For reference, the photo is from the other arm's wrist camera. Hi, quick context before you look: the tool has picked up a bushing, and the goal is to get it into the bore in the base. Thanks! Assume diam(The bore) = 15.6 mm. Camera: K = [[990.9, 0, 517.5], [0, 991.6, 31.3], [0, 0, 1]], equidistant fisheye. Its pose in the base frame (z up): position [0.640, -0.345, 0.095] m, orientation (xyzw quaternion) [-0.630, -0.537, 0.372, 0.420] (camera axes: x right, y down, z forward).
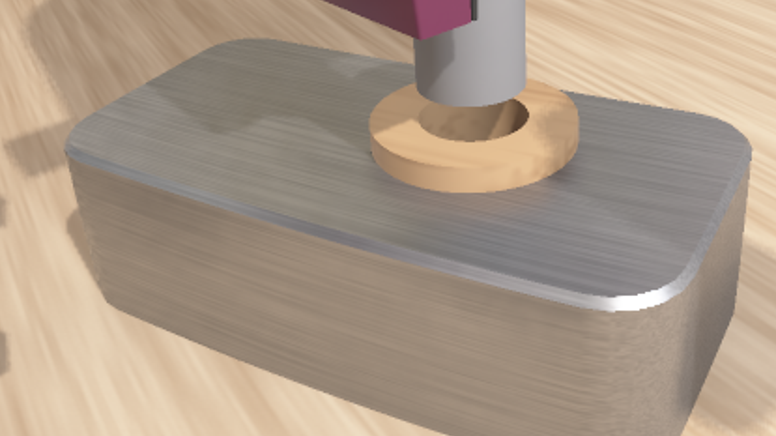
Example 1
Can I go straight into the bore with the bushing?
Yes. It's lined up and straight, so slide it straight in.
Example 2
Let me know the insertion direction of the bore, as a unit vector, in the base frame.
[0.00, 0.00, -1.00]
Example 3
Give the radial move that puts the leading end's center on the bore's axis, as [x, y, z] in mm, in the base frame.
[0.1, 0.1, 0.0]
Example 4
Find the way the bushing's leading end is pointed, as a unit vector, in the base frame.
[0.00, 0.00, -1.00]
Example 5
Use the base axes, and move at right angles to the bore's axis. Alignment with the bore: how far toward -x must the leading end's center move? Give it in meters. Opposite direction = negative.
-0.0001
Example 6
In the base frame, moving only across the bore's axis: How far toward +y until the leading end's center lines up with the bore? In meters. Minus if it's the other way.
0.0001
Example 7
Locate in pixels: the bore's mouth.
(473, 115)
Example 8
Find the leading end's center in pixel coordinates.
(471, 82)
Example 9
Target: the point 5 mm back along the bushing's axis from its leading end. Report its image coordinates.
(469, 49)
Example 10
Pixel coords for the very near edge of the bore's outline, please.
(474, 141)
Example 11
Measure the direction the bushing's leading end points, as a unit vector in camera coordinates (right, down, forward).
[0.02, 0.93, 0.37]
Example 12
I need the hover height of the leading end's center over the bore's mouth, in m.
0.0051 m
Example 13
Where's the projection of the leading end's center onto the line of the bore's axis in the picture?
(472, 82)
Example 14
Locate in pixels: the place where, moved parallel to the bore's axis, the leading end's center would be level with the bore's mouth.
(472, 115)
